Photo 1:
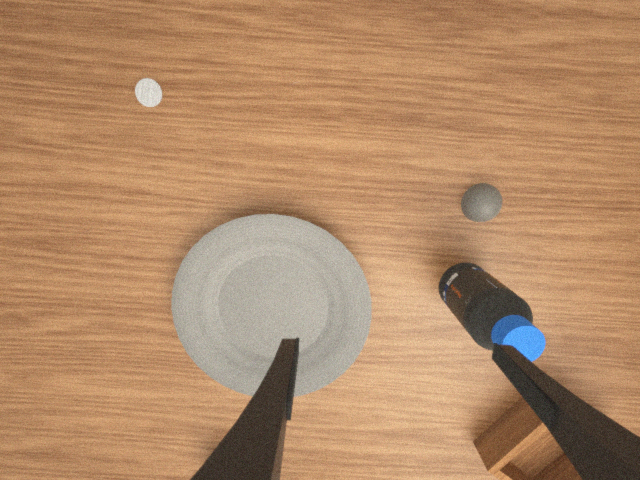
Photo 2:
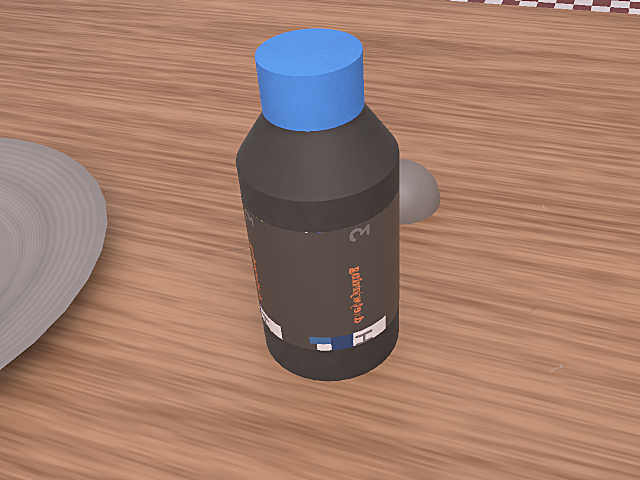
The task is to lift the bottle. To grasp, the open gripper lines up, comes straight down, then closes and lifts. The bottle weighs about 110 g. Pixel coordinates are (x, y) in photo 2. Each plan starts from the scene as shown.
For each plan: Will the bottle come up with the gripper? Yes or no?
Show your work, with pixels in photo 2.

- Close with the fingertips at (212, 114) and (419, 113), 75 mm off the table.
Way in: clear.
The fingers overlap it by 10 mm from their tips.
They meet a corner or a slope.
That's too steep for friction to hold.
Answer: No

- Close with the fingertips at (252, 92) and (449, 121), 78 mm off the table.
Way in: clear.
The fingers overlap it by 6 mm from their tips.
They meet a corner or a slope.
That's too steep for friction to hold.
Answer: No
